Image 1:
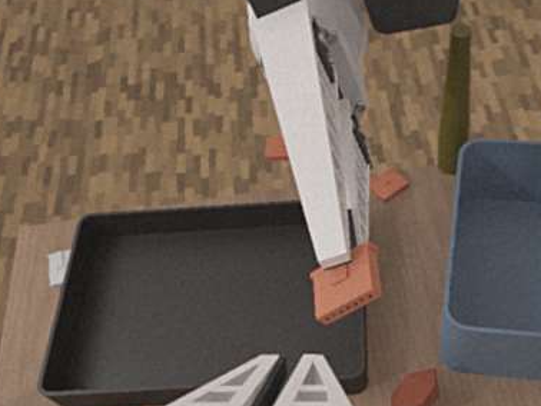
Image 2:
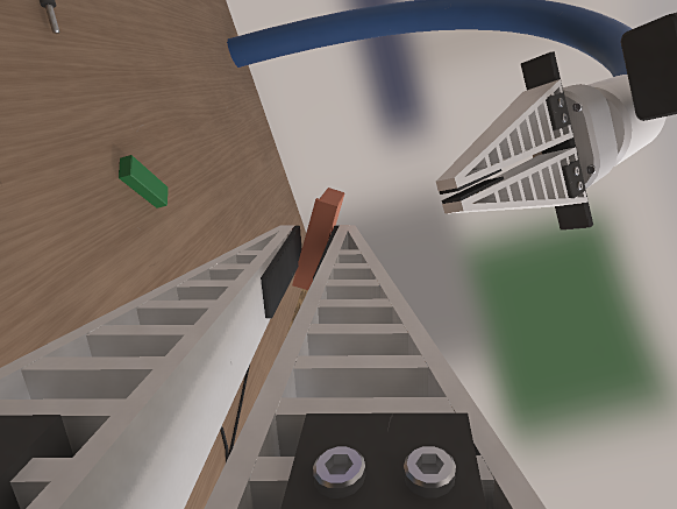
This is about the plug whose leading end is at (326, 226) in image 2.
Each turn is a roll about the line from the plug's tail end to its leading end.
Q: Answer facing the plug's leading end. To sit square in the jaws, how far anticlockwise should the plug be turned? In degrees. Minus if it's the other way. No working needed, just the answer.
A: -18

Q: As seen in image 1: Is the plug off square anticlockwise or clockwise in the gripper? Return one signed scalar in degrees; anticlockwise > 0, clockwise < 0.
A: +18

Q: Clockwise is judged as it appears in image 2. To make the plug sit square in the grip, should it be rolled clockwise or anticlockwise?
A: Anticlockwise
